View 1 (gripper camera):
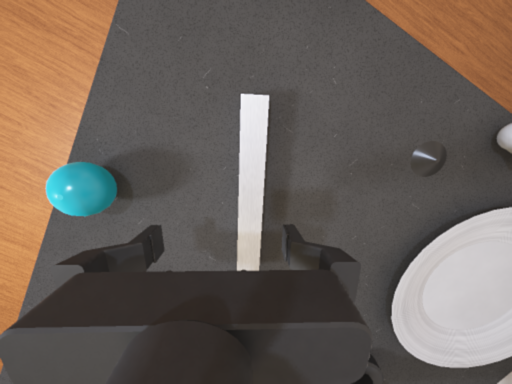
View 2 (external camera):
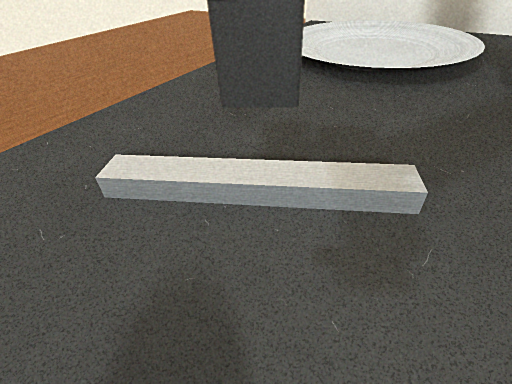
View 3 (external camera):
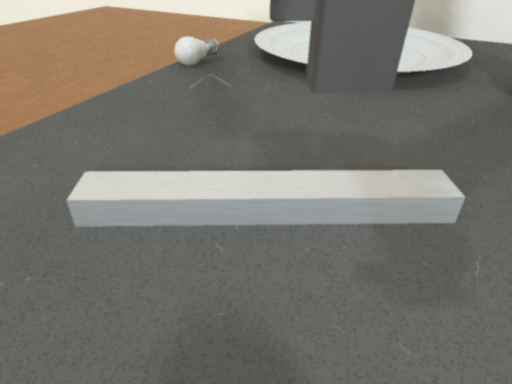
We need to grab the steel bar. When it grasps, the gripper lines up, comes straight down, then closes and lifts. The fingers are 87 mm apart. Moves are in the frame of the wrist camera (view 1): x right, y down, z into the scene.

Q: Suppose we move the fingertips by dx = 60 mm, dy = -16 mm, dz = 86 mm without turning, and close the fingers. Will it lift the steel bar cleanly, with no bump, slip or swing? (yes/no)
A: no
